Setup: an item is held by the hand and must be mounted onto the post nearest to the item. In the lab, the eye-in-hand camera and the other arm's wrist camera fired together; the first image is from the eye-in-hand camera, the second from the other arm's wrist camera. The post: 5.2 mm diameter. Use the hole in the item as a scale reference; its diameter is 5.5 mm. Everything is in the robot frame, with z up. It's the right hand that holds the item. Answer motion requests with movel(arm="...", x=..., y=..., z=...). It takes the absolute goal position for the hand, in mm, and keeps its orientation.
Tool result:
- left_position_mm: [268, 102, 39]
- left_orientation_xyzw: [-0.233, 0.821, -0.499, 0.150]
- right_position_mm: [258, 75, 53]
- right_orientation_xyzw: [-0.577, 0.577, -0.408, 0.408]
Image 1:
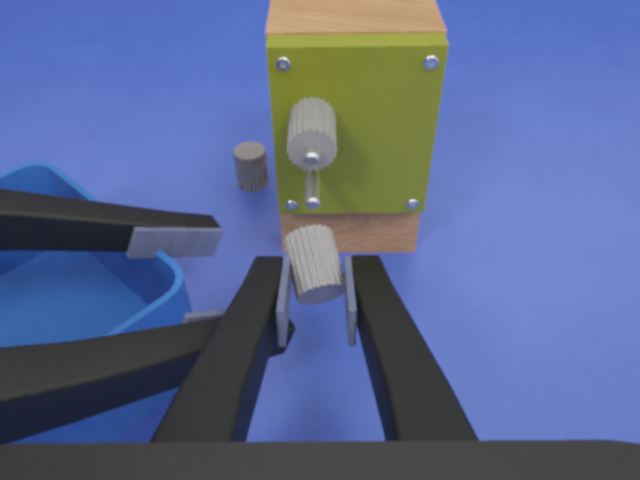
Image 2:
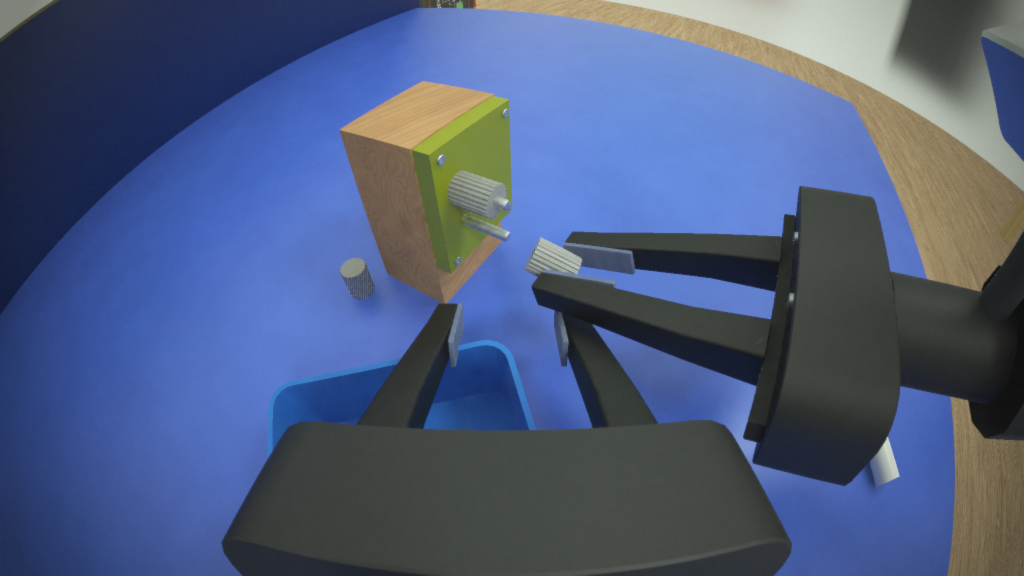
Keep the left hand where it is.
movel(arm="left", x=268, y=102, z=39)
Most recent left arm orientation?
[-0.233, 0.821, -0.499, 0.150]
